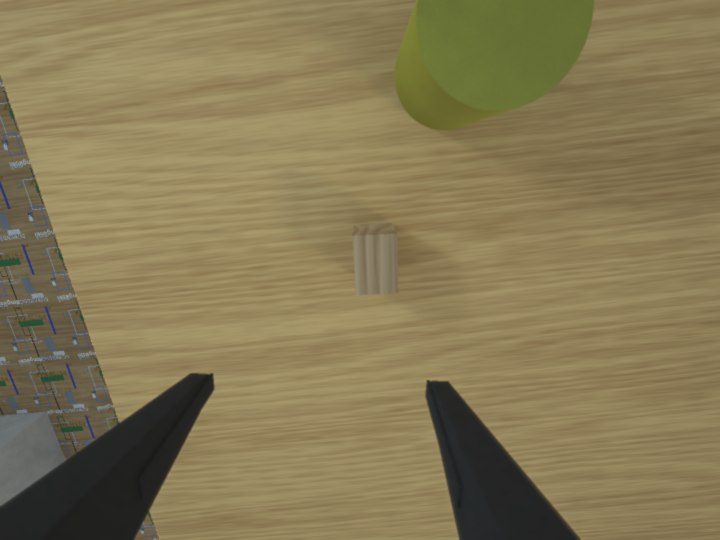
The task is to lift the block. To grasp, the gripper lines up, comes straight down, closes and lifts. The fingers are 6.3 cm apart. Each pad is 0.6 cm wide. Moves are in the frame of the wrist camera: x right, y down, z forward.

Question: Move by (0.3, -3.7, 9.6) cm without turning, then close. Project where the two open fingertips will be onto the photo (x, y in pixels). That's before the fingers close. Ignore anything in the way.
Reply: (286, 262) and (400, 266)

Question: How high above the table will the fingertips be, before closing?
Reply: 1.7 cm

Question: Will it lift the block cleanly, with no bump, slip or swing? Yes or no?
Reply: Yes
